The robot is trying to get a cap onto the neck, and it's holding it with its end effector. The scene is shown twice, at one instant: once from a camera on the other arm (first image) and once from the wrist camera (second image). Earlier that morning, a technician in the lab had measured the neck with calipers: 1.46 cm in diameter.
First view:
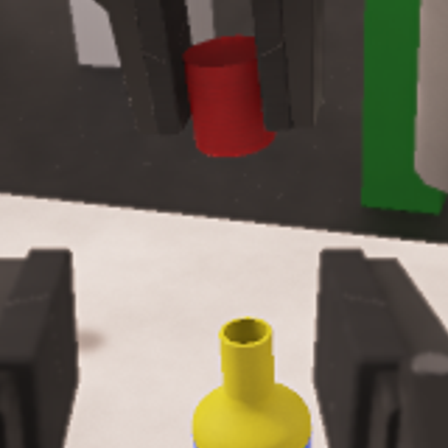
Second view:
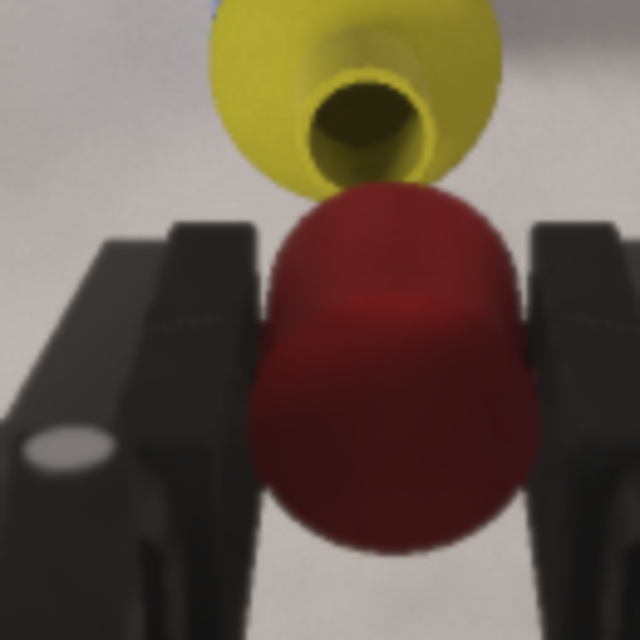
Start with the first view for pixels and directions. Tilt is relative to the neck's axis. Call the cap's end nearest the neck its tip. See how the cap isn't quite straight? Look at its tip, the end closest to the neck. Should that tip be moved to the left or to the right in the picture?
Left
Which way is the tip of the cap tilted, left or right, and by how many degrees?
Right, 3 degrees
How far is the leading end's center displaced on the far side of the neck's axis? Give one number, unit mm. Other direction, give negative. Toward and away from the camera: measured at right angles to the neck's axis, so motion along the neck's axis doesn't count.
+2.6
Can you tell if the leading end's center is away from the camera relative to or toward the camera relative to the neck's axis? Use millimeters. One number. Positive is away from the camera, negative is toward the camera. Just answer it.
+2.6
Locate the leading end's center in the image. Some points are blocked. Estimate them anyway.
[235, 139]
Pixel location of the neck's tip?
[245, 331]
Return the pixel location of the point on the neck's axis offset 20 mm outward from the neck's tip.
[241, 267]
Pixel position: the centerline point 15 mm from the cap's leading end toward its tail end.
[228, 80]
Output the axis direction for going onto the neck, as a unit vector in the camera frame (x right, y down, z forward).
[0.08, 0.82, 0.56]
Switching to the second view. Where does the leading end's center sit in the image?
[393, 300]
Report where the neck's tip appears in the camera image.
[366, 138]
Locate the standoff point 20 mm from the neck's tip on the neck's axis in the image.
[375, 197]
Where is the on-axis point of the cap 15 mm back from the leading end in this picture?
[393, 383]
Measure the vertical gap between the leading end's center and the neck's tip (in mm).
54.4 mm
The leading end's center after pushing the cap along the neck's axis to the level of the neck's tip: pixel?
[365, 113]
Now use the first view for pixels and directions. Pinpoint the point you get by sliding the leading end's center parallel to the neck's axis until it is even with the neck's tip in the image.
[247, 325]
